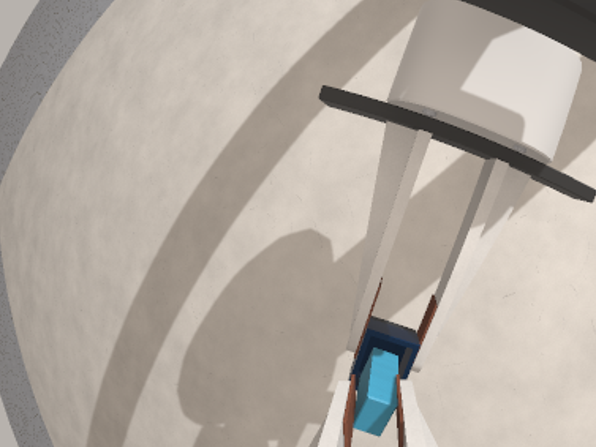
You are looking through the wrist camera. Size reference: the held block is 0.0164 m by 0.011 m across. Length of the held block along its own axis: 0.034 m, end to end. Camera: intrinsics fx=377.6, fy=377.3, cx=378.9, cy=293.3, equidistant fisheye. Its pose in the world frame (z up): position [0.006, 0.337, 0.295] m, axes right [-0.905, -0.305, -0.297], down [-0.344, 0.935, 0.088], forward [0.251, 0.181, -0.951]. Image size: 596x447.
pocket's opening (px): (382, 367)
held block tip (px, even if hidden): (378, 366)
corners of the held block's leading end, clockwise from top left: (374, 348), (396, 356), (383, 383), (361, 375)
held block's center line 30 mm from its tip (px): (374, 410)
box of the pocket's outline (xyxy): [353, 335, 413, 397]
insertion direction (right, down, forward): [0.01, -0.19, 0.98]
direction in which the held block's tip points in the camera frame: [0.05, -0.37, 0.93]
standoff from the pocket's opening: 1.7 mm
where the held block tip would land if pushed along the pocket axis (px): (379, 364)

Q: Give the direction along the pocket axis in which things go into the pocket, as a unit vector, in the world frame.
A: [0.30, 0.00, -0.95]

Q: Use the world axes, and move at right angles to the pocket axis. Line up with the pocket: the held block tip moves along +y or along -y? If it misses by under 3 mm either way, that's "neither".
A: neither

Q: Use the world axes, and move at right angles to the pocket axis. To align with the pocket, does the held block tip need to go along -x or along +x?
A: -x

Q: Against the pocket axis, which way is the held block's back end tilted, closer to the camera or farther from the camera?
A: farther

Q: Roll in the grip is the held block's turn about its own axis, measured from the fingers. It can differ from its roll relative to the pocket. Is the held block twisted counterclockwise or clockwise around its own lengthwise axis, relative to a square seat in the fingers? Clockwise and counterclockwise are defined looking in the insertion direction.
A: clockwise

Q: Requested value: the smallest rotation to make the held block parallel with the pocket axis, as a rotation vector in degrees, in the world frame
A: [10, 1, 3]

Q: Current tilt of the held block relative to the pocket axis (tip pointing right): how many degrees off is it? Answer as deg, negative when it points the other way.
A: 2

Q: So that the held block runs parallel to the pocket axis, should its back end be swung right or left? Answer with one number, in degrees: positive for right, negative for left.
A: 2

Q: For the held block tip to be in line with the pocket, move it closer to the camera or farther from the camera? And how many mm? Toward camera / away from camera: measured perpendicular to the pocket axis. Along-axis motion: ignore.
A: farther, 1.4 mm

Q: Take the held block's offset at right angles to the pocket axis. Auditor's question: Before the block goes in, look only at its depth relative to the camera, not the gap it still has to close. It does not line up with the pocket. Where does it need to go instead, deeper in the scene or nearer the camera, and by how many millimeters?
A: Deeper in the scene, 1.4 mm
